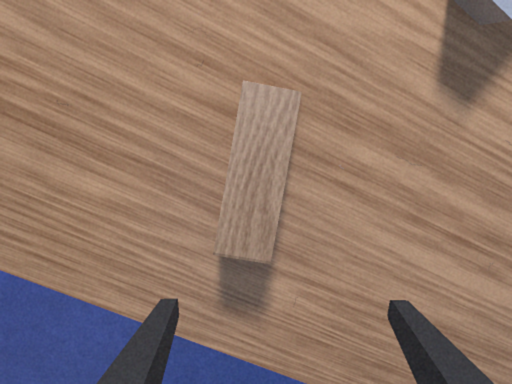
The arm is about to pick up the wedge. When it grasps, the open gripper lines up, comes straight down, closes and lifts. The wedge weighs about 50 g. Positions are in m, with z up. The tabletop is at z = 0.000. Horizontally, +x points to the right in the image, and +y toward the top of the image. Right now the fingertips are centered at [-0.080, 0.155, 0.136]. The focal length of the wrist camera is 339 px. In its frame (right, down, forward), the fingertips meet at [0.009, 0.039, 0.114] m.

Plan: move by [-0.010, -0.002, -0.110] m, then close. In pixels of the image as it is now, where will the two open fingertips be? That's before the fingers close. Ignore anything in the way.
[199, 193] and [309, 193]

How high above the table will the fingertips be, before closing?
0.025 m

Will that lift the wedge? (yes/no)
no
